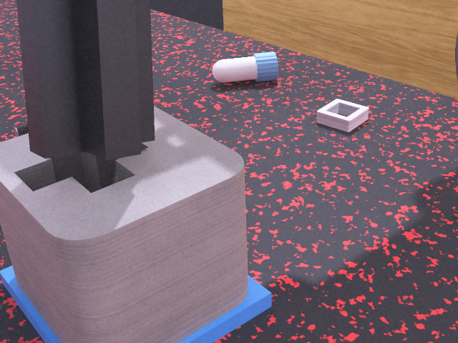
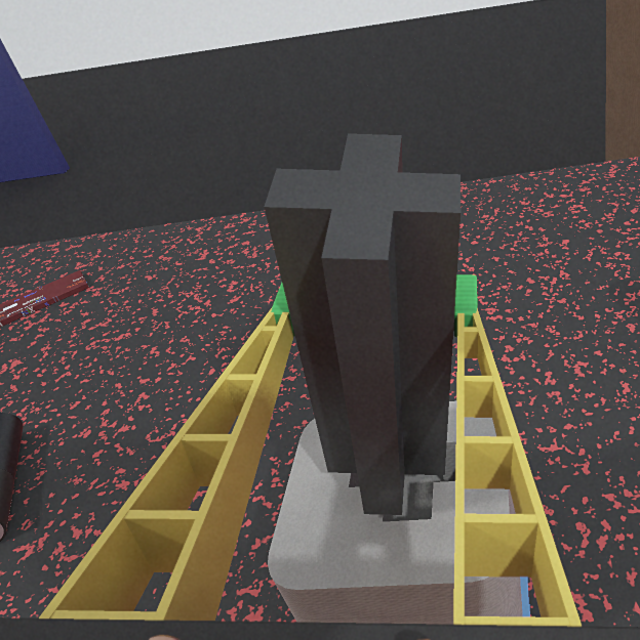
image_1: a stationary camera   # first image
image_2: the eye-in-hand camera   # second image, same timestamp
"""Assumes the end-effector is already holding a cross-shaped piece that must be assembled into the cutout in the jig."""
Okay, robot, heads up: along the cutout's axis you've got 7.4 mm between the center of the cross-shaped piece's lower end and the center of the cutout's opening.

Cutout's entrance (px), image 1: (83, 159)

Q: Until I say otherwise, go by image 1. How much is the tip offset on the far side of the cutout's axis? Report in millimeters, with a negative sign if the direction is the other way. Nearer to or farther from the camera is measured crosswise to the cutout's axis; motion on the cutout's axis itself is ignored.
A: -6

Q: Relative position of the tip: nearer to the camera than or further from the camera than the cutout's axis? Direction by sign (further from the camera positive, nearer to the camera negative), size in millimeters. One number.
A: -6
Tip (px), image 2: (387, 456)

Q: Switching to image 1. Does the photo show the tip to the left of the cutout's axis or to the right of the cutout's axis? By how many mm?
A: Right, 5 mm
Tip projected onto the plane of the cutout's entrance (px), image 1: (98, 164)
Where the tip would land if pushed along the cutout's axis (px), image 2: (391, 470)
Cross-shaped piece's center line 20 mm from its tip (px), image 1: (91, 85)
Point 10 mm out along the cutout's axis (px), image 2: (406, 445)

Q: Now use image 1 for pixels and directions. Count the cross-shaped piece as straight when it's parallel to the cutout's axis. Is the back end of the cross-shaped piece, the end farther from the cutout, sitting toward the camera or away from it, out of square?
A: Away from it
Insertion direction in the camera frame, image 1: [0.04, 0.86, 0.50]
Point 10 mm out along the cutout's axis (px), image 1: (78, 133)
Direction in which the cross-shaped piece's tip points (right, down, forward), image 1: [0.00, 0.96, 0.27]

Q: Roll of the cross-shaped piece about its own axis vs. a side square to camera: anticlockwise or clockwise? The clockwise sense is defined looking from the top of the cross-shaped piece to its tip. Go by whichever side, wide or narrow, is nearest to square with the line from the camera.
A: Anticlockwise
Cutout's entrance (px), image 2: (411, 463)
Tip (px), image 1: (94, 145)
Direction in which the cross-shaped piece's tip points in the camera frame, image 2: [-0.03, 0.70, 0.71]
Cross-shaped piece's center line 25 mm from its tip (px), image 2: (384, 419)

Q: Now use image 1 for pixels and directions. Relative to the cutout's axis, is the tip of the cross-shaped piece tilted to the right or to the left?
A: Left

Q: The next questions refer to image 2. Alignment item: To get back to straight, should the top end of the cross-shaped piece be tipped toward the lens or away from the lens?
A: The top end should be tipped 13° away from the lens.

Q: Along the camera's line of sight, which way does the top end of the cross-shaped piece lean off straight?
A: Toward the camera
